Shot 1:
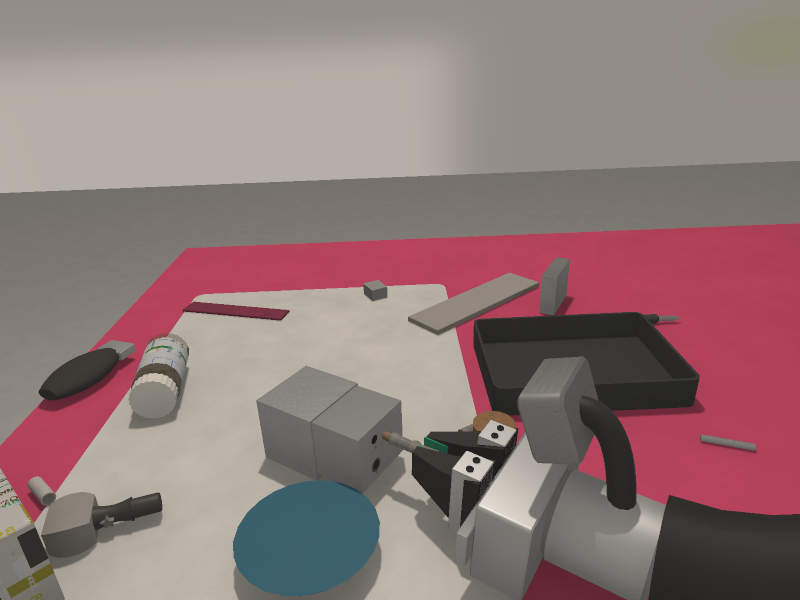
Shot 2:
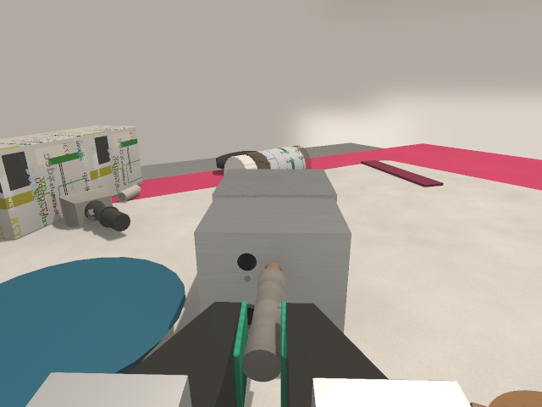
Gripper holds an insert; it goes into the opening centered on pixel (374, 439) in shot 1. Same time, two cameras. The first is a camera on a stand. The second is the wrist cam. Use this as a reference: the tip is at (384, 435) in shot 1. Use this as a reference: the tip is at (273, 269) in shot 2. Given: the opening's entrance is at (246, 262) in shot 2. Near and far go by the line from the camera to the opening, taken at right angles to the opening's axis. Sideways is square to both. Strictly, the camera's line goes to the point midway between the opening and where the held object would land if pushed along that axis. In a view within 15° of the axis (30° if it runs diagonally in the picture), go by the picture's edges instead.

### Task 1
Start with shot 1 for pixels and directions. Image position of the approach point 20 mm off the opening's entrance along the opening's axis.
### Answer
(401, 450)
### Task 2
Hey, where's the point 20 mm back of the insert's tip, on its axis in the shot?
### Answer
(410, 446)
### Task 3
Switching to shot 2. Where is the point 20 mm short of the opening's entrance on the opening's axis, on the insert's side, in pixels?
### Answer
(239, 298)
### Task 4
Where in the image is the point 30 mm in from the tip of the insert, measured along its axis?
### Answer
(265, 334)
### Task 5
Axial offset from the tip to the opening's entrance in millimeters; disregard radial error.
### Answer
1.8 mm
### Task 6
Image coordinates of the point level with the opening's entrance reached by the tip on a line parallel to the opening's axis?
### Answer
(273, 267)
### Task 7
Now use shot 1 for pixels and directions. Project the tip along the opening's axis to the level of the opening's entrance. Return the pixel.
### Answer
(381, 434)
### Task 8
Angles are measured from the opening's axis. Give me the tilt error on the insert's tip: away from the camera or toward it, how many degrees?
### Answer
Away from the camera, 2°
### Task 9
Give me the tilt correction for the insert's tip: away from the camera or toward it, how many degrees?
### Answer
Toward the camera, 2°
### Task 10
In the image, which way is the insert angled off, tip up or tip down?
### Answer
Tip up
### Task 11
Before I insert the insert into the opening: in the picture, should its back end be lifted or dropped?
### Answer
Lifted
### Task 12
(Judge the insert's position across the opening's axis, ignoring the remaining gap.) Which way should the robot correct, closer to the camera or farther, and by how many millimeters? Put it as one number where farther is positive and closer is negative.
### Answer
-7.1 mm
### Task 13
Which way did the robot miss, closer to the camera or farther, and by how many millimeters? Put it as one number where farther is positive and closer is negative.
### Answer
+7.1 mm
